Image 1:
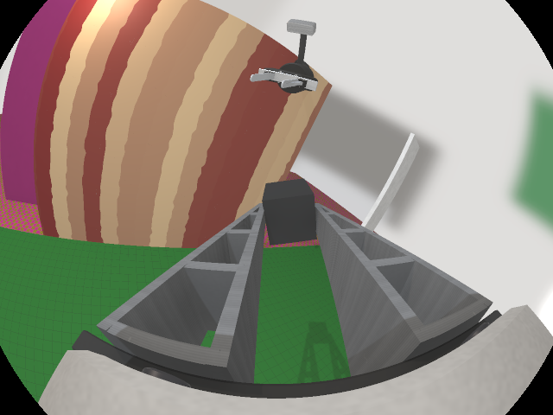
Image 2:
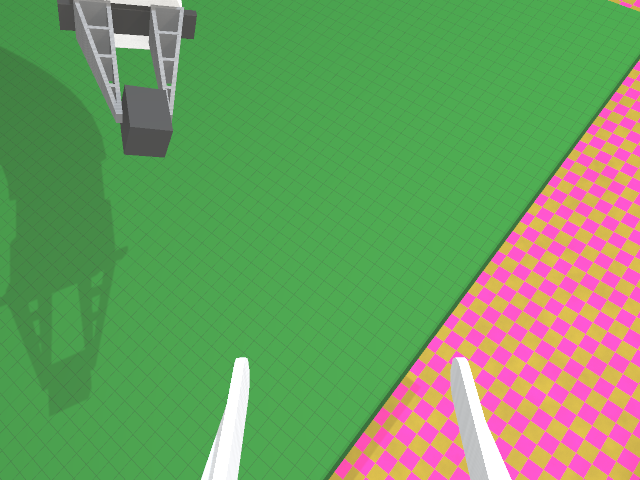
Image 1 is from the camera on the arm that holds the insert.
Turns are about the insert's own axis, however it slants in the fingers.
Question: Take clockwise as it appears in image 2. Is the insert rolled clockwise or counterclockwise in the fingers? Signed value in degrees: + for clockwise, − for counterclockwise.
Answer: 7.9
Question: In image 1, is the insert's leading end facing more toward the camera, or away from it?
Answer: away
